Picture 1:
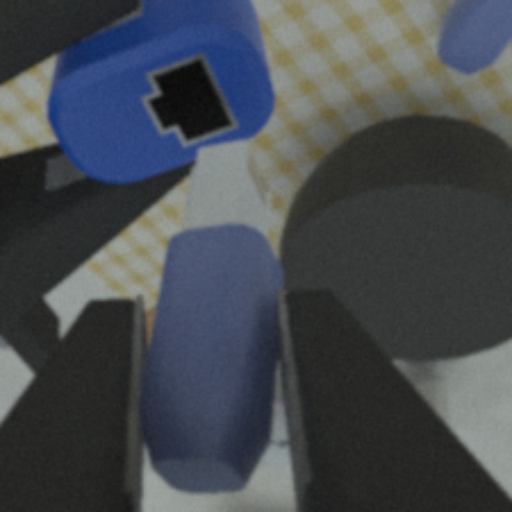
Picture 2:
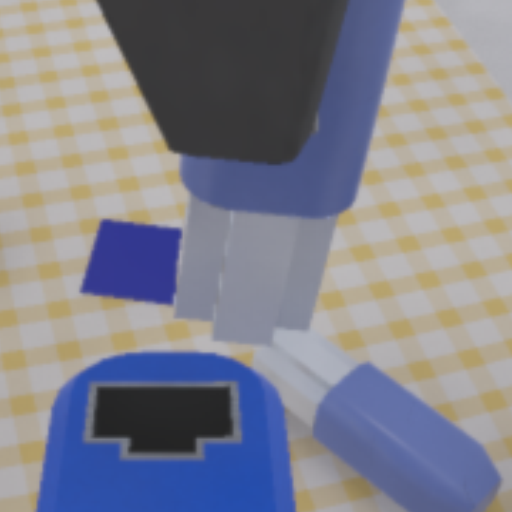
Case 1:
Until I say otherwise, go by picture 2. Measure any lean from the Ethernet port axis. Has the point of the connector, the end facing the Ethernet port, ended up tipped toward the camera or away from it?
Away from it
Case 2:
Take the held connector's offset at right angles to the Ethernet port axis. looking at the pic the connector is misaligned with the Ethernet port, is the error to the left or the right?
to the right
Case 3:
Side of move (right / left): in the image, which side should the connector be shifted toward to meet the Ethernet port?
Left
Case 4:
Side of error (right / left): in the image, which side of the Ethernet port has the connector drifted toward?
Right
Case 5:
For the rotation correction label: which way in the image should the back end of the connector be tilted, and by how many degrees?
Left, 6.5°
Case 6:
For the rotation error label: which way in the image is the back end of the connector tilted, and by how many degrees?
Right, 6.5°
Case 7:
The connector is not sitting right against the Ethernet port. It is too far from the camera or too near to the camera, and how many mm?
Too far from the camera, by 3.2 mm.
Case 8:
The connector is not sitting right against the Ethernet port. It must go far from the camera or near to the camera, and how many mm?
Near to the camera, by 3.2 mm.
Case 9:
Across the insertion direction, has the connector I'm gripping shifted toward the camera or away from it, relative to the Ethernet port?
It has shifted away from the camera.
